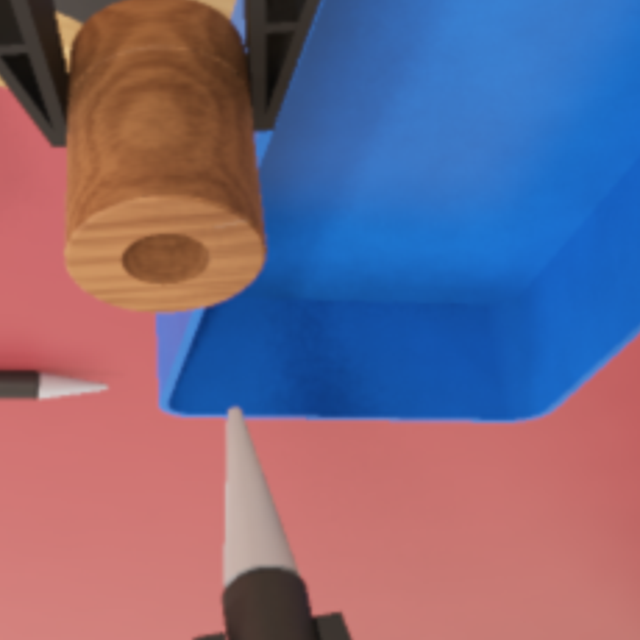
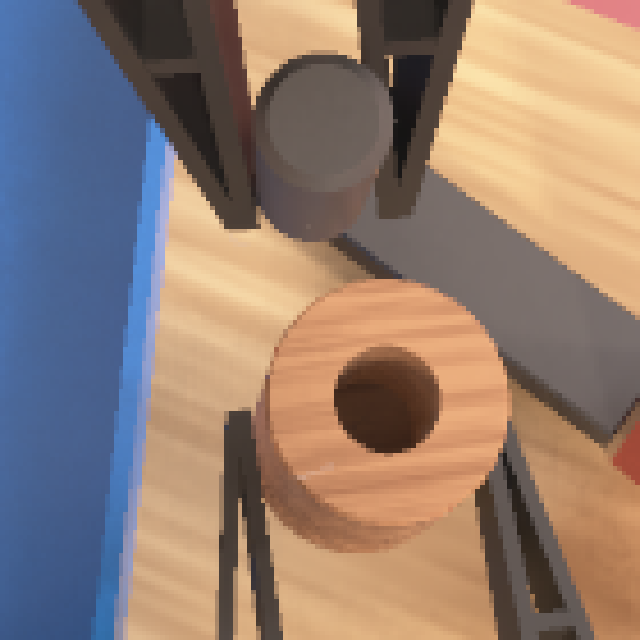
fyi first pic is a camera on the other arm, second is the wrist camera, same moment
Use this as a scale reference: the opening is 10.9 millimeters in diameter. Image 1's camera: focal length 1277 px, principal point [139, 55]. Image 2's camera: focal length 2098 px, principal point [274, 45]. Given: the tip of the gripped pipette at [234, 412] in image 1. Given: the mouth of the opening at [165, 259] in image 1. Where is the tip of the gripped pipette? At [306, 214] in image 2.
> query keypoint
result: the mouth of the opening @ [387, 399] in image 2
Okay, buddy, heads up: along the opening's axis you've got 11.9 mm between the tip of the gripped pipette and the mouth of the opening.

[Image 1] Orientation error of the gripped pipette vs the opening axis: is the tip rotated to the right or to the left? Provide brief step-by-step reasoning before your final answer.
Tip at [234, 412]
20 mm back along its center line: [258, 559]
If it were straight, that would be at [247, 571]
The difference has a component of 11.7 px to the right
At about 8.76 px/mm, that's 11.7 / 8.76 = 1.3 mm
Its back end leans asin(1.3 / 20) = 4° that way, so its tip points to the left
Answer: Left
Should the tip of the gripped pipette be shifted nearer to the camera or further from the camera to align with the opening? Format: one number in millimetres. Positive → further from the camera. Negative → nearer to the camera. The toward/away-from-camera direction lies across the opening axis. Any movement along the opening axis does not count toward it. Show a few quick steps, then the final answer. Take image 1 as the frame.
Tip at [234, 412], opening at [165, 259]
Gap along the axis ≈ 11.9 mm
Pushed straight in, it lands at [228, 329]
Its miss has a component of 73.0 px further from the camera
Scale that way ≈ 4.32 px/mm
Offset = 73.0 / 4.32 = 16.9 mm
Answer: -16.9
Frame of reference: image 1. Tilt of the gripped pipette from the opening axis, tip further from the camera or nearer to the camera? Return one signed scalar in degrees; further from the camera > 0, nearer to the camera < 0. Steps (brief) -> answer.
If it were straight, the gripped pipette would be seen about 62° from end-on
It's seen about 55° from end-on
Its back end leans 62 - 55 = 7° nearer to the camera, so its tip points further from the camera
Answer: 7
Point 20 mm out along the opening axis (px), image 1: [171, 408]
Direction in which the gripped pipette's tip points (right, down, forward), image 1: [-0.08, -0.62, 0.78]
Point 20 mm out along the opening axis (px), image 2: [411, 365]
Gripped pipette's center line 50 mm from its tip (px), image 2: [318, 146]
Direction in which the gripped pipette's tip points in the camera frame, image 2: [0.00, 0.18, 0.98]
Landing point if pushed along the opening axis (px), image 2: [297, 241]
